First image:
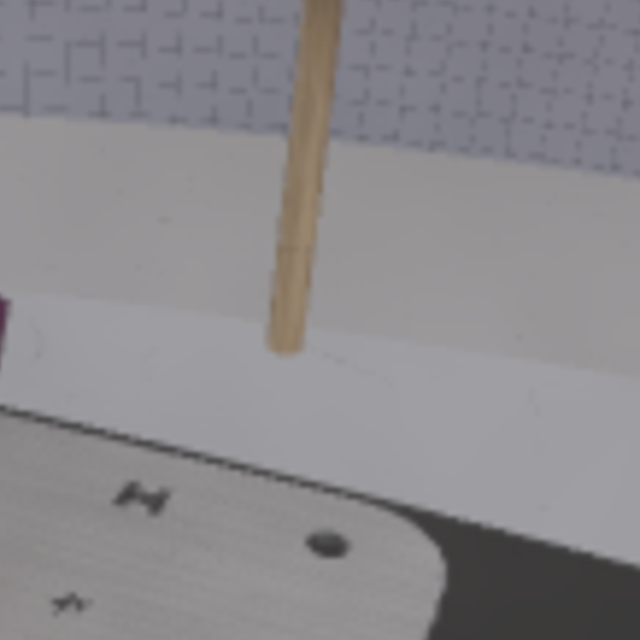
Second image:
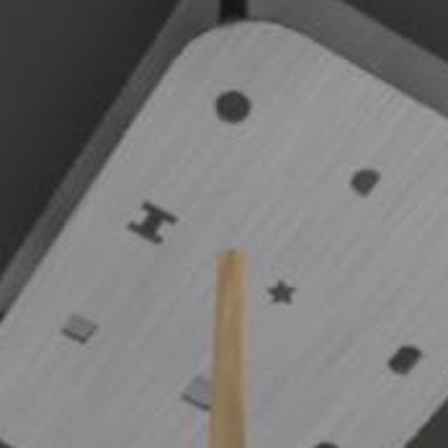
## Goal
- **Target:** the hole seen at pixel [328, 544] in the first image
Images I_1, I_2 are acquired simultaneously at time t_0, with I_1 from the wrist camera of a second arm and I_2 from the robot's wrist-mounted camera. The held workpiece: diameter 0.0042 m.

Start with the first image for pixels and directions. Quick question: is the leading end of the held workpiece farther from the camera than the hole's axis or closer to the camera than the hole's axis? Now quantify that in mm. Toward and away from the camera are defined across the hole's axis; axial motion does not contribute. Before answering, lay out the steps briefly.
The first image: tip at [284, 346], hole at [328, 544]
The second image: tip at [231, 260], hole at [232, 107]
Let g be the gap along the axis, d the offset away from the first image's camera, and s the offset to the right in the first image
s ≈ -8.4 mm
In the first image it looks 21.6 mm out along the axis: 0.82 g + 0.57 d + 0.01 s = 21.6
In the second image it looks 0.3 mm across the axis (right is positive): -0.94 d + 0.34 s = 0.3
Solving: g = 28.8 mm, d = -3.4 mm
Answer: 3.4 mm closer
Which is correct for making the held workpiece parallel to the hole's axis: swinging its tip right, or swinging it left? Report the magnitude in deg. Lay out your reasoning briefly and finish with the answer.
Tip at [284, 346]
30 mm back along its center line: [312, 99]
If it were straight, that would be at [312, 99]
The difference has a component of 0.0 px left
At about 9.56 px/mm, that's 0.0 / 9.56 = 0.0 mm
Its tail end leans asin(0.0 / 30) = 0° that way
Answer: 0 degrees
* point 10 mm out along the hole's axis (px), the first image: [338, 478]
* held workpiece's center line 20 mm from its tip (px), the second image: [229, 351]
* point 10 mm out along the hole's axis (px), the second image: [232, 138]
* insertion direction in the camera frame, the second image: [0.08, -0.43, 0.90]
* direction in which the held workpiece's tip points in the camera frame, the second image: [0.08, -0.43, 0.90]
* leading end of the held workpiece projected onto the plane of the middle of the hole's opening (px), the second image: [233, 159]
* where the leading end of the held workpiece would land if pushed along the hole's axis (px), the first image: [259, 550]
